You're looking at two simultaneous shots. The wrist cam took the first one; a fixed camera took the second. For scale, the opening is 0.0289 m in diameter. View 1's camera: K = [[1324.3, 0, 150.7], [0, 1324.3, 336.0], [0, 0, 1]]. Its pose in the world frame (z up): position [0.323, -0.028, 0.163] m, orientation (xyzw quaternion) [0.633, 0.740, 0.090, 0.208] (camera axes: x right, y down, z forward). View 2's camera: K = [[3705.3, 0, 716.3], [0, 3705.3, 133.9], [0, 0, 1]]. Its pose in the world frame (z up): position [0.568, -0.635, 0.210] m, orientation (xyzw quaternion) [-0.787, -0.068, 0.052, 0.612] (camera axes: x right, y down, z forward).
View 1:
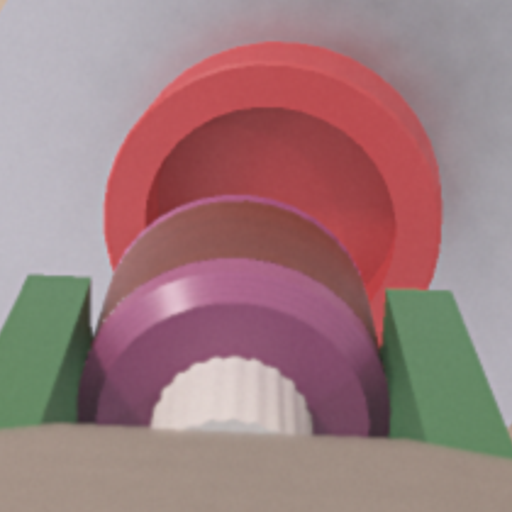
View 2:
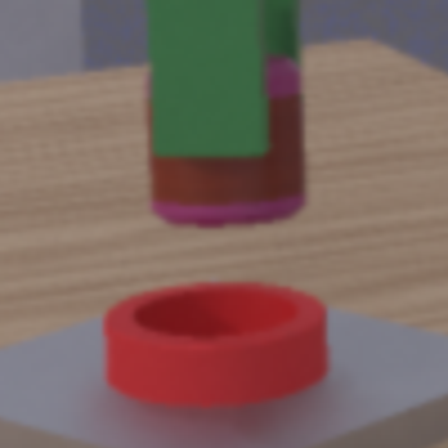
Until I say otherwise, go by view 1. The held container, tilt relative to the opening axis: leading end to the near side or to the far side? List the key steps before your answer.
If it were straight, the held container would be seen about 24° from end-on
It's seen about 21° from end-on
Its rear end leans 24 - 21 = 3° to the near side, so its leading end points to the far side
Answer: far side

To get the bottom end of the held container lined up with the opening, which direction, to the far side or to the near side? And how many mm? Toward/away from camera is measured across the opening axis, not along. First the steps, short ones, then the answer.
View 1: leading end at (236, 315), opening at (267, 230)
View 2: leading end at (229, 217), opening at (215, 312)
Let g be the gap along the axis, d the offset away from view 1's camera, and s the offset to the right in view 1
s ≈ -0.1 mm
In view 1 it looks 9.4 mm out along the axis: 0.34 g + 0.94 d = 9.4
In view 2 it looks 16.5 mm out along the axis: 0.96 g - 0.14 d + 0.26 s = 16.5
Solving: g = 17.7 mm, d = 3.6 mm
Answer: near side, 3.6 mm

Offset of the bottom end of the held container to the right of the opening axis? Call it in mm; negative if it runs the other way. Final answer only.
-0.1

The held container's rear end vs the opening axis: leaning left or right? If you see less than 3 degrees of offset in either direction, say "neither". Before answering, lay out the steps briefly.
Leading end at (236, 315)
20 mm back along its center line: (233, 394)
If it were straight, that would be at (206, 400)
The difference has a component of 23.5 px right
At about 11.13 px/mm, that's 23.5 / 11.13 = 2.1 mm
Its rear end leans asin(2.1 / 20) = 6° that way, so its leading end points left
Answer: right

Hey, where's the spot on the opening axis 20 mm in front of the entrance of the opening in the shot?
(245, 295)

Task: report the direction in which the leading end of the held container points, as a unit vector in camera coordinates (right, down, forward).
[0.07, -0.37, 0.93]

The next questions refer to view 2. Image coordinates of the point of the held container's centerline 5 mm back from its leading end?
(228, 189)

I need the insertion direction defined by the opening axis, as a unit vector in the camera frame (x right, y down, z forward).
[0.00, 0.97, 0.25]

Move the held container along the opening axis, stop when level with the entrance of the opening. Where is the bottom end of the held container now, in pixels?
(233, 314)

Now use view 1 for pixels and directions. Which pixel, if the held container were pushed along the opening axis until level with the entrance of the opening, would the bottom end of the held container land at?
(257, 257)
